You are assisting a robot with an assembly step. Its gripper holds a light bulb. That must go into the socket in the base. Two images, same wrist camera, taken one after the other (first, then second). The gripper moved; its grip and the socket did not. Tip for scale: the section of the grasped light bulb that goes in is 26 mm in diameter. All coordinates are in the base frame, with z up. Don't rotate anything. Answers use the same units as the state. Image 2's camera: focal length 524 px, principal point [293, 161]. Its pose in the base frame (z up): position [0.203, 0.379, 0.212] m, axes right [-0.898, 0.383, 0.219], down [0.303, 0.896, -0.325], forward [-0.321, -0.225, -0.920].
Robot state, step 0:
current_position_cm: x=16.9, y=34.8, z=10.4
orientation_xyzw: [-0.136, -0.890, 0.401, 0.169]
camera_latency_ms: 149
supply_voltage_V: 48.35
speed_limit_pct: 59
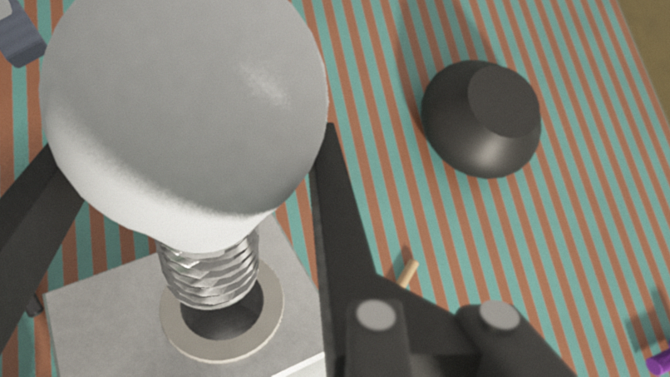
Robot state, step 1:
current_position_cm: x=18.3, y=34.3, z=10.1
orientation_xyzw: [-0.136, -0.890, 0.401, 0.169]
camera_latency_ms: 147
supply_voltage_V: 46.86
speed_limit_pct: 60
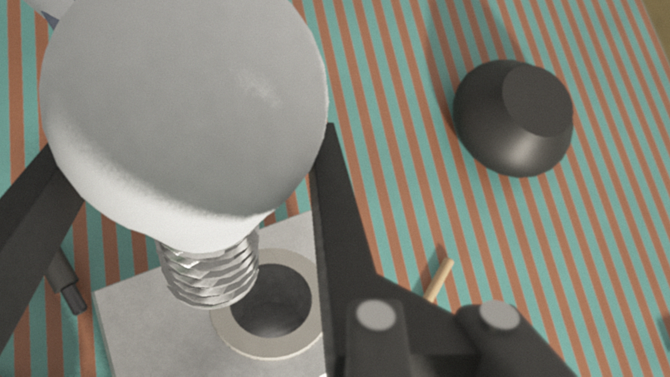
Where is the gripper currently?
x=18.3, y=34.3, z=10.1
